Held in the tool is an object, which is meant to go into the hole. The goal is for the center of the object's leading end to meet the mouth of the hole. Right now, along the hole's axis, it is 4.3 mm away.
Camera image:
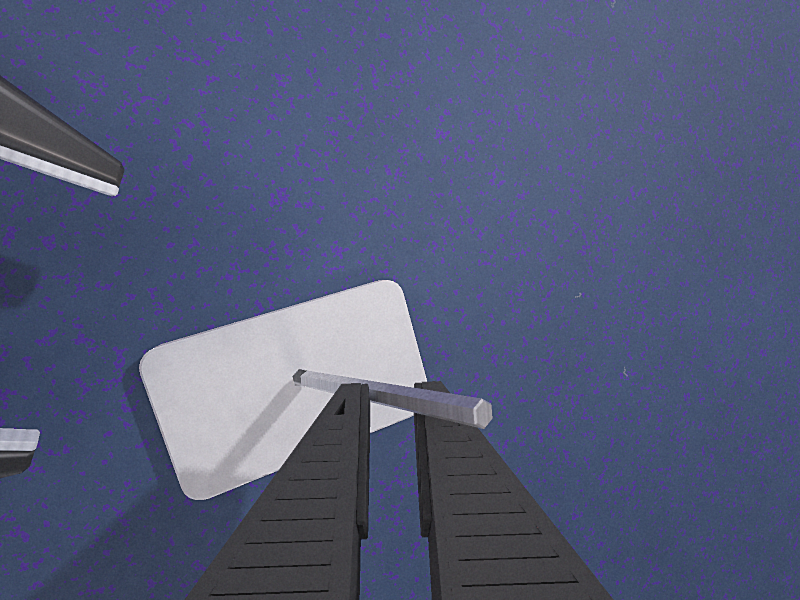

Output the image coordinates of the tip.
[307, 379]
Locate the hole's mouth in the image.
[301, 378]
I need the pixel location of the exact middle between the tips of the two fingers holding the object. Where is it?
[391, 394]
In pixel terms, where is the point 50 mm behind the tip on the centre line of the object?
[415, 400]
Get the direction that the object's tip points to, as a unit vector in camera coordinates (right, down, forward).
[-0.60, 0.07, 0.80]
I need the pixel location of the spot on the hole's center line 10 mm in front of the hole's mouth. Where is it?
[305, 385]
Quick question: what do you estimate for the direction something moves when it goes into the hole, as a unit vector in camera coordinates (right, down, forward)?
[-0.31, -0.04, 0.95]
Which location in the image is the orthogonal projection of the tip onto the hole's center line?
[303, 381]
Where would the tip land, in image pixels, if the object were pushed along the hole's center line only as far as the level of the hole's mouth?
[305, 375]
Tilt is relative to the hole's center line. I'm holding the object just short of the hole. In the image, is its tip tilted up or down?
Down
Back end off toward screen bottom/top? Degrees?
Toward screen top, 6°
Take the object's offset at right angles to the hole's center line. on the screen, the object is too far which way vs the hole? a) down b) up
b
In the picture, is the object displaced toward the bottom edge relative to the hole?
No
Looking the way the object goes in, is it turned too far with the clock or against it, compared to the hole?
With it
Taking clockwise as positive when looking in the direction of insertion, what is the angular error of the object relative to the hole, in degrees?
14°
